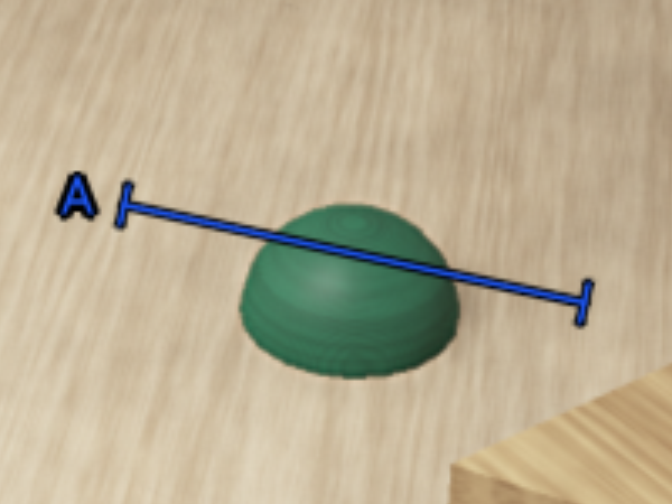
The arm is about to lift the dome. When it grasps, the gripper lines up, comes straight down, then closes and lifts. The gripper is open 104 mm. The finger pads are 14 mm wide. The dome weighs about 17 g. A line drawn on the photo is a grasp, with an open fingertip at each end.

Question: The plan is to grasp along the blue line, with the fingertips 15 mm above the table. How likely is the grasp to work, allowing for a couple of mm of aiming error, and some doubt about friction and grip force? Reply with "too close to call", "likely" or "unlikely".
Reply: unlikely
